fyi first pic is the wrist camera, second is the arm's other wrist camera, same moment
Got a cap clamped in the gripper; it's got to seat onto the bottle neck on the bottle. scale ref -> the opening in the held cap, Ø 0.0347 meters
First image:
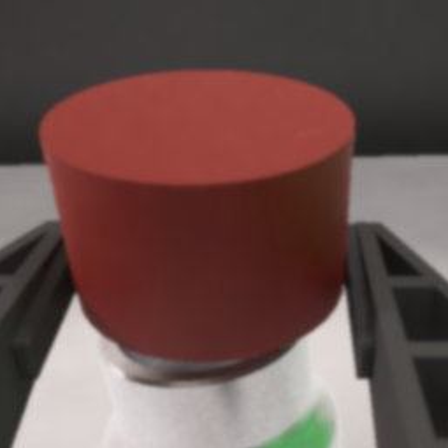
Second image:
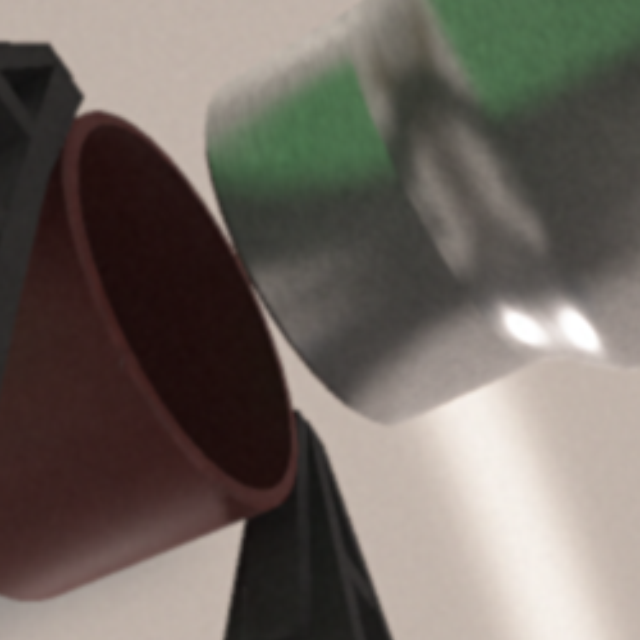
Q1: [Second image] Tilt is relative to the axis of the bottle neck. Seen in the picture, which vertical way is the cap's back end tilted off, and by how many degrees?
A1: Up, 3°
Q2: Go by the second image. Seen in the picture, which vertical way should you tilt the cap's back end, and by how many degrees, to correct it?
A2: Down, 3°
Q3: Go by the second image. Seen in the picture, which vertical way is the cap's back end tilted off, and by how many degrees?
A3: Up, 3°
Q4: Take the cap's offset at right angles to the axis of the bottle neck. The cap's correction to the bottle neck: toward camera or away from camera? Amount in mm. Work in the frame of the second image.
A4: Away from camera, 6 mm.
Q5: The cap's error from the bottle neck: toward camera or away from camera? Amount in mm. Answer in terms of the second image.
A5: Toward camera, 6 mm.
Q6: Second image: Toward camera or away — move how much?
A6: 6 mm away from the camera.
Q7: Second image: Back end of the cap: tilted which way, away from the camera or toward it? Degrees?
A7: Toward the camera, 7°
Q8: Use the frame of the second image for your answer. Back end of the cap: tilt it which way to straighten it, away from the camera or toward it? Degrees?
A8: Away from the camera, 7°
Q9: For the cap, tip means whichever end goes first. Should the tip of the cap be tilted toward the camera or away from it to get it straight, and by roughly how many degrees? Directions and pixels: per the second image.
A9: Toward the camera, 7°
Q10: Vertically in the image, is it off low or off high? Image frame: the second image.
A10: High
